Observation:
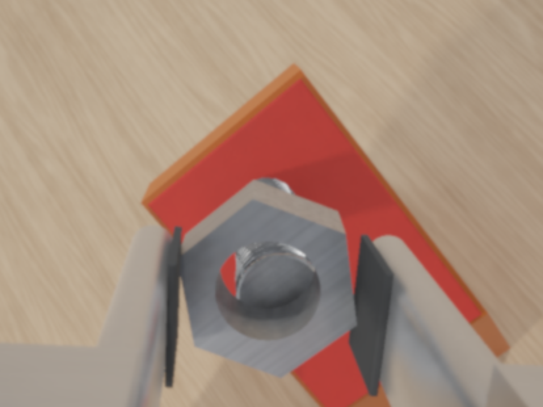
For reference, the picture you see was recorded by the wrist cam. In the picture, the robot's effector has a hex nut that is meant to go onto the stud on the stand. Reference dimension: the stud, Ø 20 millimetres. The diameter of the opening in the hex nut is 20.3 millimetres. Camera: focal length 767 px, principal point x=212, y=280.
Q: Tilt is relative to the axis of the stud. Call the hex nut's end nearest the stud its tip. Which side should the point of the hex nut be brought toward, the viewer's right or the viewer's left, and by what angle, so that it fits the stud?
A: The viewer's left, 2°
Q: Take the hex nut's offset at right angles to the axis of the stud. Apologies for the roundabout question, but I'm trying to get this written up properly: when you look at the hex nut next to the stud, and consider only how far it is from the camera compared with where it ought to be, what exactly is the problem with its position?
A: It's too close to the camera
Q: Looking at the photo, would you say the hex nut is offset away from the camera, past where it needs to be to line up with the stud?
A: No
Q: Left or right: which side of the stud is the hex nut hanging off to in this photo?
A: left
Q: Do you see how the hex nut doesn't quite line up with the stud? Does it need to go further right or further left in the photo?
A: It needs to go further right.
